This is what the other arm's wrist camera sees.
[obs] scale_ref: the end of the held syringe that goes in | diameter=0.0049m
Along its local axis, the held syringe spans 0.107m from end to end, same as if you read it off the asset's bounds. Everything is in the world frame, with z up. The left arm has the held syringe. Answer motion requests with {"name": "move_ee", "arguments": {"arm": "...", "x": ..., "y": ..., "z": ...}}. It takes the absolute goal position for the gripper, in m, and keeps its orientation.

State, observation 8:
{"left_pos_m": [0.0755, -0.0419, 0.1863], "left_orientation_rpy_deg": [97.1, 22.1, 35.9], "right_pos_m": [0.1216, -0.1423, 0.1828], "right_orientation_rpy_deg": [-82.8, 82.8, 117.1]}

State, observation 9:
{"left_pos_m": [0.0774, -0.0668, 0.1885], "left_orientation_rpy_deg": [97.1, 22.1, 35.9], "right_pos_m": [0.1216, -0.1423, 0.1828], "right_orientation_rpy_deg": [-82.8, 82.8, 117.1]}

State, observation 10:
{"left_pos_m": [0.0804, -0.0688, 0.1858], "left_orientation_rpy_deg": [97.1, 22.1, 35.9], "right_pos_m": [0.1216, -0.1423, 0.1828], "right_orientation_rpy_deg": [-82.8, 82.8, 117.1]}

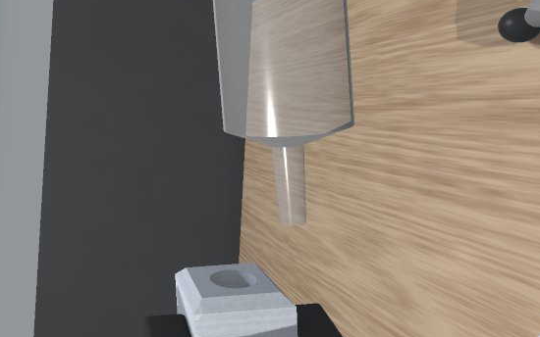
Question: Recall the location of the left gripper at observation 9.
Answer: [0.0774, -0.0668, 0.1885]
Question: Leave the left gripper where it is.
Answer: {"name": "move_ee", "arguments": {"arm": "left", "x": 0.0804, "y": -0.0688, "z": 0.1858}}
